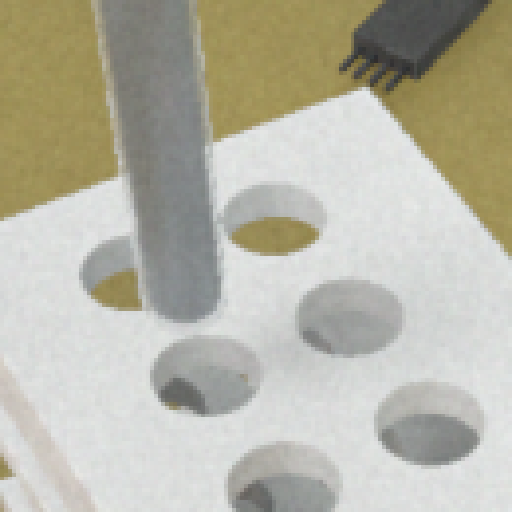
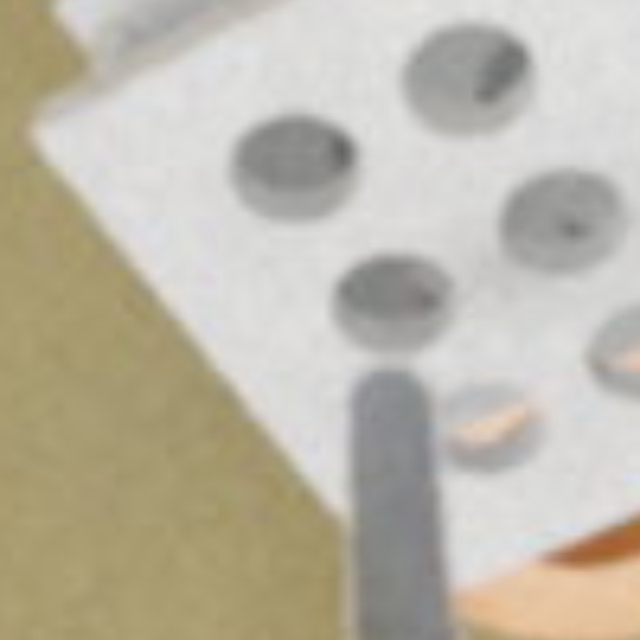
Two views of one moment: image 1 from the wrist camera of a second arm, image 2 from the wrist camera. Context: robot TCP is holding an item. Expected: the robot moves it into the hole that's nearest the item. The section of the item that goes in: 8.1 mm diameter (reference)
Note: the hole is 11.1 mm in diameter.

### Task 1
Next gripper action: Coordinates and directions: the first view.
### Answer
Move the item 1 mm right. Then slide it straight in.
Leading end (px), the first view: (186, 305)
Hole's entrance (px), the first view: (206, 375)
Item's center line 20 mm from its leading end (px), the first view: (162, 135)
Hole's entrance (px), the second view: (394, 304)
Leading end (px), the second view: (388, 391)
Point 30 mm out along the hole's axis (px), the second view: (414, 554)
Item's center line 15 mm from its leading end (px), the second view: (397, 519)
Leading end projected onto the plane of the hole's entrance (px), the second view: (383, 312)
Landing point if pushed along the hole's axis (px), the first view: (196, 381)
